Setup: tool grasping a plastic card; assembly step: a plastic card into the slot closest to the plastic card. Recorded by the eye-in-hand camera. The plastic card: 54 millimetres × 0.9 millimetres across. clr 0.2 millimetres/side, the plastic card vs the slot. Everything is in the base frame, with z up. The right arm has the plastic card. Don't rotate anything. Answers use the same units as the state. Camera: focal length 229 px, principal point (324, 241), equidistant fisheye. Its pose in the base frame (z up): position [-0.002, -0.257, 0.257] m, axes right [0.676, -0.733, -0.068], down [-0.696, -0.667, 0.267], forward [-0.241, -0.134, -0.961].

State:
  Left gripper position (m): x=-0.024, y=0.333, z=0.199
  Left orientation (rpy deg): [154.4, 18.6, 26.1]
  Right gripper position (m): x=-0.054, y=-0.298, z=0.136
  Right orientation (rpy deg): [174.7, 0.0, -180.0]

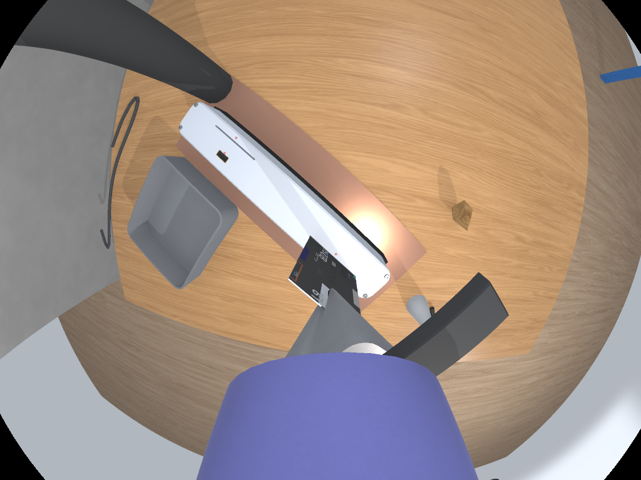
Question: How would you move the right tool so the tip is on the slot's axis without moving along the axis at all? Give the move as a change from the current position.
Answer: x=0.000, y=0.000, z=0.000

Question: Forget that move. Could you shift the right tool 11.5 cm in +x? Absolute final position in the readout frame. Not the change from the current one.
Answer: x=0.061, y=-0.298, z=0.136
